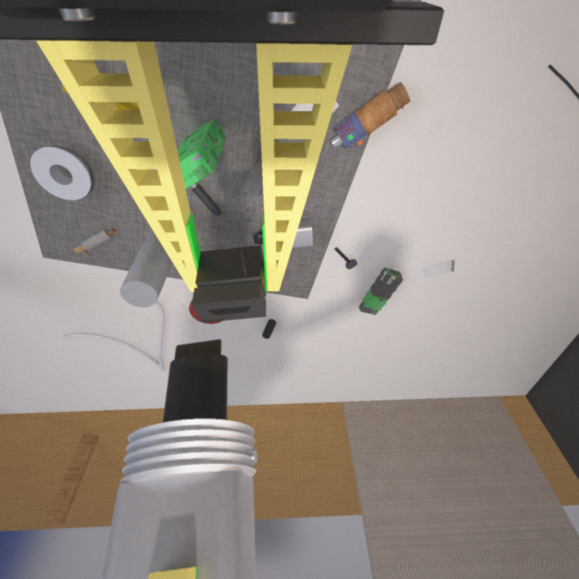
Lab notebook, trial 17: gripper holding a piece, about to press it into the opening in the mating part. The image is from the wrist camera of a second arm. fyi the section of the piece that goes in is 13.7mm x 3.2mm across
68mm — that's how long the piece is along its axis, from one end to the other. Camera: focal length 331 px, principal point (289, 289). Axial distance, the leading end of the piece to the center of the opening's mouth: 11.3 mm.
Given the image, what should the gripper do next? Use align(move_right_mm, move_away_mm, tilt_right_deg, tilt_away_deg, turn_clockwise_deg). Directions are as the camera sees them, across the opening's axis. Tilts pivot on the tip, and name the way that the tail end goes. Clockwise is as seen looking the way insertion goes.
align(7.8, -2.2, -3, 1, 0)
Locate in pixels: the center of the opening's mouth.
(230, 310)
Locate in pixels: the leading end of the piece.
(200, 344)
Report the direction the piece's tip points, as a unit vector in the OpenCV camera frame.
[-0.10, -0.79, 0.60]
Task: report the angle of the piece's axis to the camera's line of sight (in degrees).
62 degrees
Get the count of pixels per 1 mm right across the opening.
3.2
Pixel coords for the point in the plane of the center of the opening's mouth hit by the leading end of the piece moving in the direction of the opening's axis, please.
(204, 312)
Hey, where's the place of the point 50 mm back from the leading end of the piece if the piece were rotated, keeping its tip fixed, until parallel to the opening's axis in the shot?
(171, 561)
